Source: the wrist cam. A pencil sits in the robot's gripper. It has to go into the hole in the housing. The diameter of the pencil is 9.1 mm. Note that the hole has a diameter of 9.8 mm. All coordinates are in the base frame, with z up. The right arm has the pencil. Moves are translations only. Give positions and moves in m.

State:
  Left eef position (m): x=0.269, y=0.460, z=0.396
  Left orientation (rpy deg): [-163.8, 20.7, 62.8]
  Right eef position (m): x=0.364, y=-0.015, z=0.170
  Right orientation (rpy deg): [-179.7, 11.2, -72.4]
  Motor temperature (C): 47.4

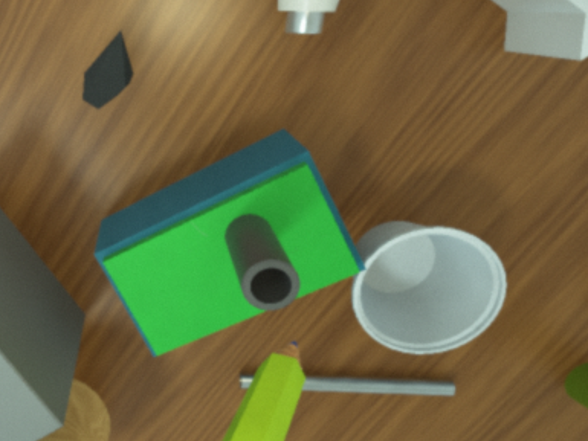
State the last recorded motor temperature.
47.4 C
